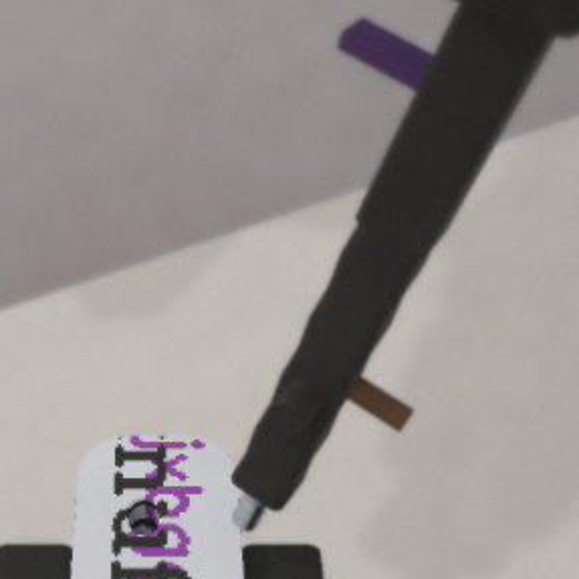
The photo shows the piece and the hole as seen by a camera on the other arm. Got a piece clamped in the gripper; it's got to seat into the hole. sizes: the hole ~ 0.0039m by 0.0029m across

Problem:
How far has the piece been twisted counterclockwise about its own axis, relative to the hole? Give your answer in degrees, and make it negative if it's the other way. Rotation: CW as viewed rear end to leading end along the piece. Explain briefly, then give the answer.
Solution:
Across its leading end, its midline runs from [235, 508] to [259, 525]
Matched to the hole, that would run from [233, 514] to [260, 519]
So it's rolled about 33° clockwise
Answer: -33
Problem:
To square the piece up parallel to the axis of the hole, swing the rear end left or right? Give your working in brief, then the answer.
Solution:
Leading end at [247, 517]
50 mm back along its center line: [482, 70]
If it were straight, that would be at [290, 58]
The difference has a component of 198.2 px right
At about 15.58 px/mm, that's 198.2 / 15.58 = 12.7 mm
Its rear end leans asin(12.7 / 50) = 15° that way, so its leading end points left
Answer: Left
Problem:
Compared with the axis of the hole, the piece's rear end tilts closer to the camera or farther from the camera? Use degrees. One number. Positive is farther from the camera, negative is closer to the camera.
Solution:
2
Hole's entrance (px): [144, 516]
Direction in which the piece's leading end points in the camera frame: [-0.26, 0.72, 0.64]
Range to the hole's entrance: 10.8 cm
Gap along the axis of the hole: 0.6 mm
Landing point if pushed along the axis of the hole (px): [246, 520]
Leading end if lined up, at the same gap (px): [144, 512]
